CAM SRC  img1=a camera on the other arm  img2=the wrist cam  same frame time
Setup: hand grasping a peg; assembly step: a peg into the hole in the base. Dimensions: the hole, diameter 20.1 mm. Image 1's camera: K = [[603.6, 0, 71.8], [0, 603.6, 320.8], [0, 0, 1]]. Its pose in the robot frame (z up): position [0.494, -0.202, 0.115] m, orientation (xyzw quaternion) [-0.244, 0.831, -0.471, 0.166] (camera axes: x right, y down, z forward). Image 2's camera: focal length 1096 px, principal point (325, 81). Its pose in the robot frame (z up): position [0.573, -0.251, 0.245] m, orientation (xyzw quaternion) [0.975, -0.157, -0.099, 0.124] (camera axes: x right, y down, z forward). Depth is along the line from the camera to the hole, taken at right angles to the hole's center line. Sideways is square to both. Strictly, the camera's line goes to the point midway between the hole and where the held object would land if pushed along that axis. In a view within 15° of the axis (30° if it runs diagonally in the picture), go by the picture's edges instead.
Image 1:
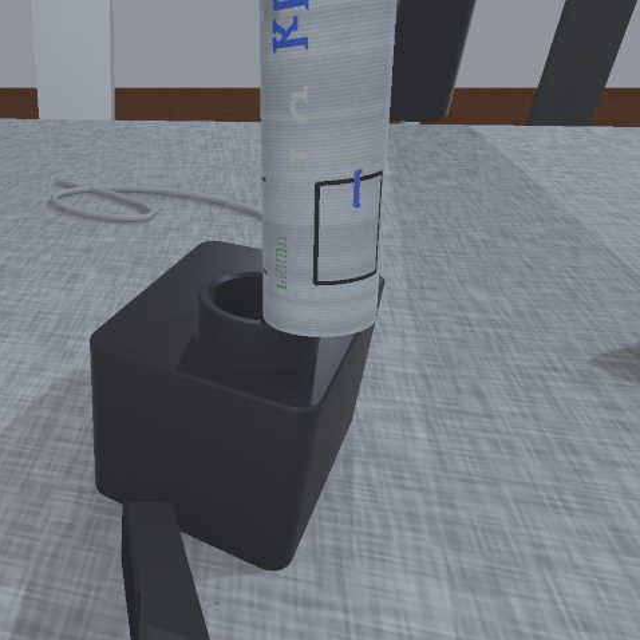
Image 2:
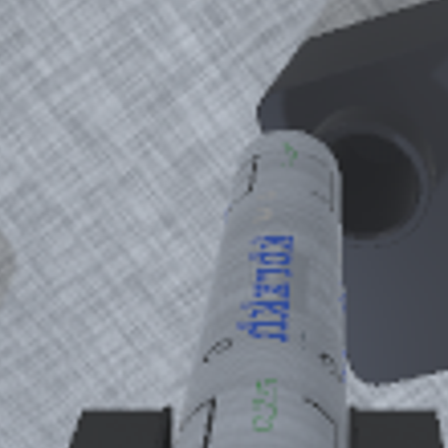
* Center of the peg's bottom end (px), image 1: (318, 314)
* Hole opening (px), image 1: (260, 294)
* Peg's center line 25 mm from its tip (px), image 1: (321, 181)
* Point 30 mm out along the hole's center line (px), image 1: (278, 149)
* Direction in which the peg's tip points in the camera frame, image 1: [0.13, 0.91, 0.38]
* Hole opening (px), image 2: (362, 186)
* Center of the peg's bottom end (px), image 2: (287, 179)
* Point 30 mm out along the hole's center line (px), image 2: (340, 254)
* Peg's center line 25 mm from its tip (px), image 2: (281, 235)
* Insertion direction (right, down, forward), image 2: [0.15, -0.27, 0.95]
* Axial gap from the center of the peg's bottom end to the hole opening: 1.7 mm
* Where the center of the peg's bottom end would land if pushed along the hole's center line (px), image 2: (288, 176)
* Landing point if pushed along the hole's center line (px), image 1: (316, 322)
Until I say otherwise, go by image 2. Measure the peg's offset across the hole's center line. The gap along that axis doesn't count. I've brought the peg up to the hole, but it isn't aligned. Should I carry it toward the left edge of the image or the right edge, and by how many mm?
The right edge, 13.5 mm
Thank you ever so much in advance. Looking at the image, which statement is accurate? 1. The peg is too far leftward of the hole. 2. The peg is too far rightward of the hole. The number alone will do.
1
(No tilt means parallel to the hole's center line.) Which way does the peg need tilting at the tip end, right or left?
Right
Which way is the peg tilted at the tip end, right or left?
Left
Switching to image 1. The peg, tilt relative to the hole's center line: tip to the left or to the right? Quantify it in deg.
7.3° right
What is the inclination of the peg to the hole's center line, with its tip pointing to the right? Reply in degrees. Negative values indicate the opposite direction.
7.3
